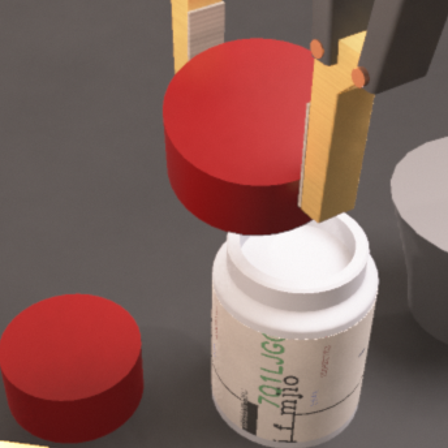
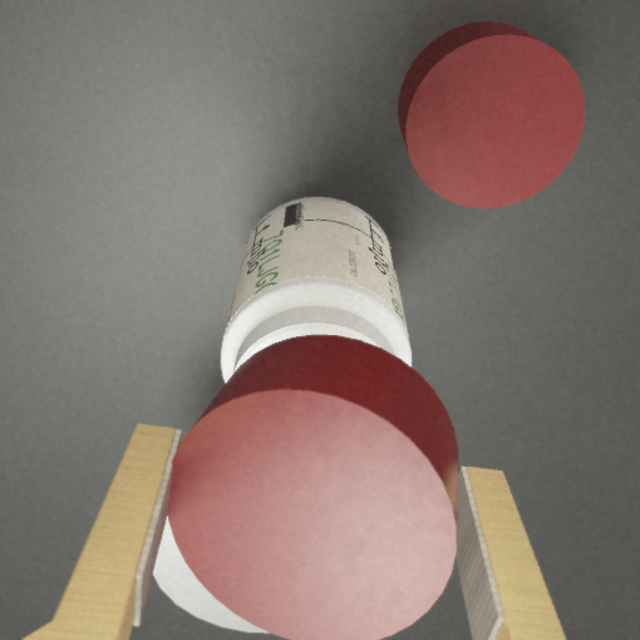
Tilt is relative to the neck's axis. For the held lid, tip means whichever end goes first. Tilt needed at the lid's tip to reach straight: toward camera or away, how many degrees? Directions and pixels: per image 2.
Toward, 11.6°
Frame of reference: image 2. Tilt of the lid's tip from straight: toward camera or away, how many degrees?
Away, 11.6°
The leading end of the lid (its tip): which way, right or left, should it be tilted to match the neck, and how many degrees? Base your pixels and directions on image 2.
Left, 11.8°
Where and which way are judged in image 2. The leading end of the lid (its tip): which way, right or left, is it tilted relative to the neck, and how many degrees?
Right, 11.8°
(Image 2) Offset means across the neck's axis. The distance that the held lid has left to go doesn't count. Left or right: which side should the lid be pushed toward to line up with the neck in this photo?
left
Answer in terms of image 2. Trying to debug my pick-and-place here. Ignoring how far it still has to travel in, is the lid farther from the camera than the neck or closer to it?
Closer
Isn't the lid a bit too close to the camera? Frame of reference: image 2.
Yes
